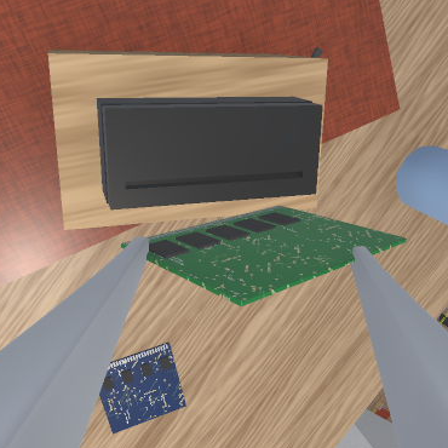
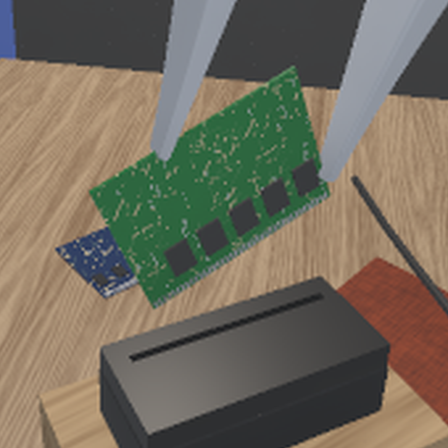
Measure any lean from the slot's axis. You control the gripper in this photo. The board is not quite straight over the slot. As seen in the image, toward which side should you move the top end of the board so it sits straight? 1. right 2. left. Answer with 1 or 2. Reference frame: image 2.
1

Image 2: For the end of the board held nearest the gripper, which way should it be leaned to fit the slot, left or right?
right

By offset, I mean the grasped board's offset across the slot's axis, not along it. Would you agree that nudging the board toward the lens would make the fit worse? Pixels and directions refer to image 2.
No

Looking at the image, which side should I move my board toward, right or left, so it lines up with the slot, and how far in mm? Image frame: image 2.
Left, 2.7 mm

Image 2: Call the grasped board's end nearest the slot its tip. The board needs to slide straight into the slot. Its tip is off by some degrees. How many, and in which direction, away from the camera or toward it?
15.3 degrees, away from the camera.

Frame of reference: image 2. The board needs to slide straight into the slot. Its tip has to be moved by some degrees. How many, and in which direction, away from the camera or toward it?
15.3 degrees, toward the camera.
